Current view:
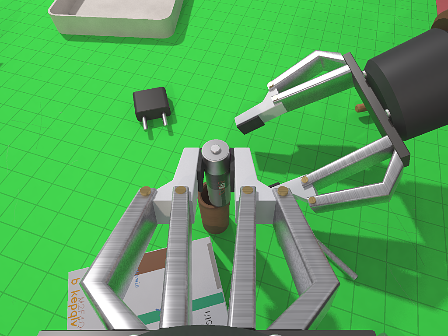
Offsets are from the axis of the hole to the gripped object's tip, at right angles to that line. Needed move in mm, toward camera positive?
-3.2 mm
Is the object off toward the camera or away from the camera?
toward the camera
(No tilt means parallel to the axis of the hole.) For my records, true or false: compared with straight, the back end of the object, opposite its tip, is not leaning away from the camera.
False
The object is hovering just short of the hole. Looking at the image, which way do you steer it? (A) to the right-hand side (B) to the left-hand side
B
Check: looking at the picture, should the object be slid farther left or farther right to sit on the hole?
Farther left
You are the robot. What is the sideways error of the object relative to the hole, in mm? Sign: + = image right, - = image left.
+4.1 mm
